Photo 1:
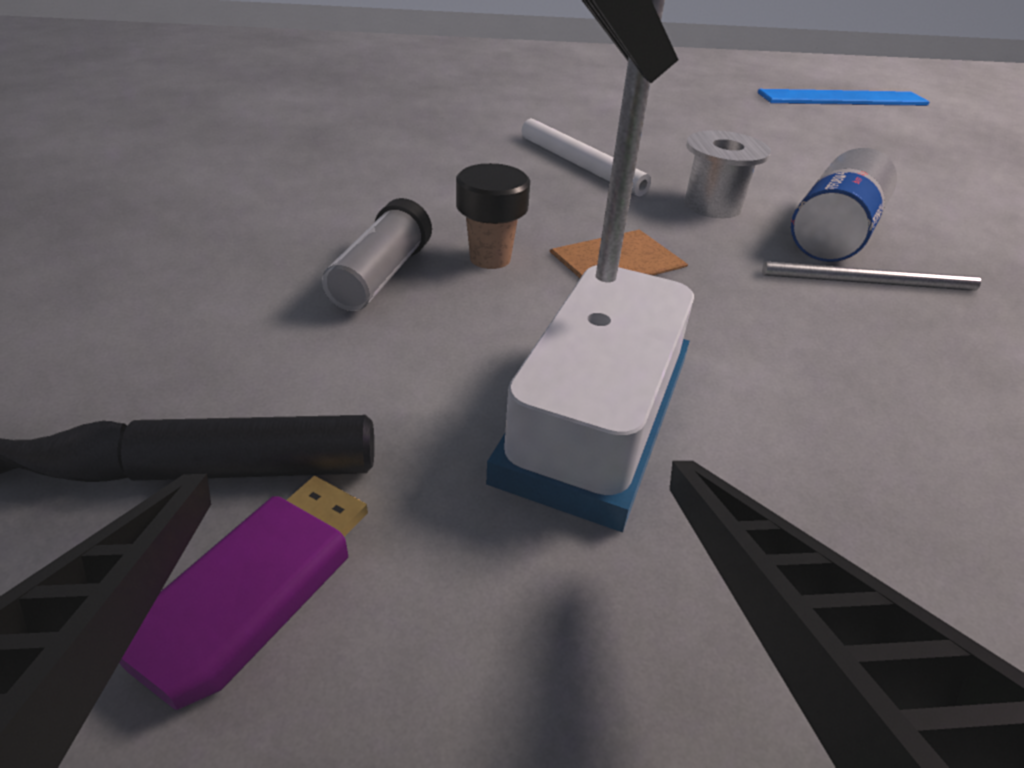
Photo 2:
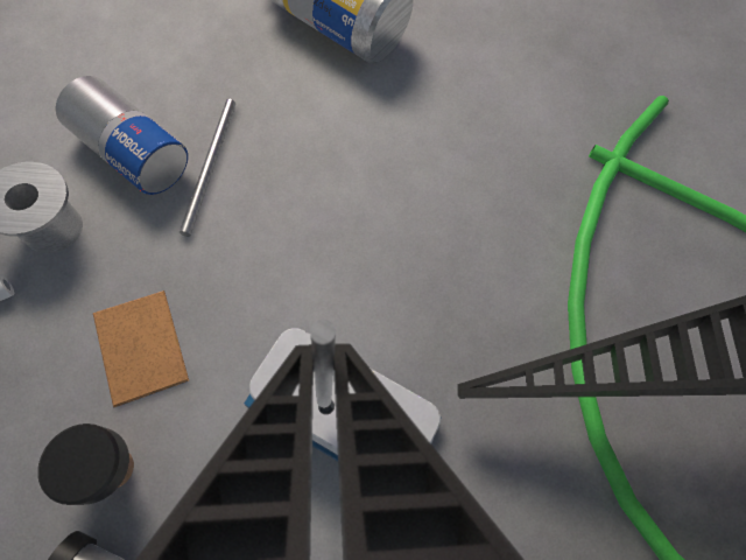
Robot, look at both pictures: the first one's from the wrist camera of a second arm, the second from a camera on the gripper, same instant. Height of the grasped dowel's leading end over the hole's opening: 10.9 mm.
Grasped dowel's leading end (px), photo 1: (605, 276)
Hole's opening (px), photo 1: (599, 319)
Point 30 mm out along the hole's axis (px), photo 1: (619, 197)
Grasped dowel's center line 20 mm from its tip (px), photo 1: (619, 192)
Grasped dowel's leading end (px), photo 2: (324, 399)
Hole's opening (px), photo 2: (326, 406)
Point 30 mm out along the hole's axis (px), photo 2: (326, 388)
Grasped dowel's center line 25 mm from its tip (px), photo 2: (323, 383)
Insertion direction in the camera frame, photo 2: [-0.08, 0.39, 0.92]
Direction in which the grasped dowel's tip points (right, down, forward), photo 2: [-0.08, 0.39, 0.92]
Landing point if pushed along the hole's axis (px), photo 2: (324, 405)
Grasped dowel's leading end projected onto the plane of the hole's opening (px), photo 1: (599, 317)
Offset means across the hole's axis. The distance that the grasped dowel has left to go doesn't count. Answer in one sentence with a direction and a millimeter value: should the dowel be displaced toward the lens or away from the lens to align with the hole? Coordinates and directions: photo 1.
It should be displaced 0.8 mm toward the lens.
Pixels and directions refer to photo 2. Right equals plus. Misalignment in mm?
-0.8 mm
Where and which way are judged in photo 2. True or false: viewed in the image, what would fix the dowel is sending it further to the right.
True
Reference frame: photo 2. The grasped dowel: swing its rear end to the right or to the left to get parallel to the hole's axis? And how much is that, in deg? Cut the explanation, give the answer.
0.0 deg
